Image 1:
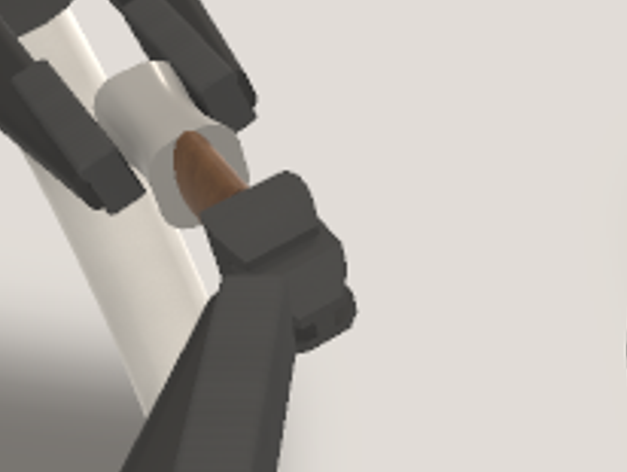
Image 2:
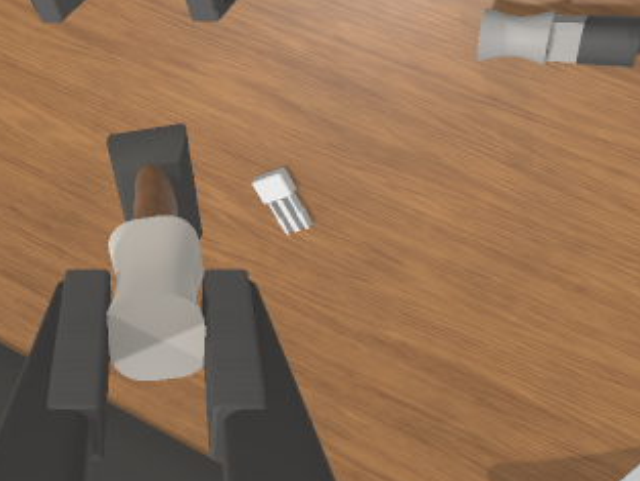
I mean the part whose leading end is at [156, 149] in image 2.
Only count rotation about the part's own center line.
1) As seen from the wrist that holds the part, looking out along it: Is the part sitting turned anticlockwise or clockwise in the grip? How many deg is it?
Anticlockwise, 10 deg
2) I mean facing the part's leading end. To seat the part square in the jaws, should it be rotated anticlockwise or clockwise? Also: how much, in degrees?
Anticlockwise, 10 deg
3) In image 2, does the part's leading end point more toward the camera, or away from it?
Away
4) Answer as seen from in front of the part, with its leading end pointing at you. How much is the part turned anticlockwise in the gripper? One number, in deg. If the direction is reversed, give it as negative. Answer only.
-10
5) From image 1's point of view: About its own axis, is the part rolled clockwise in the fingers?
Yes
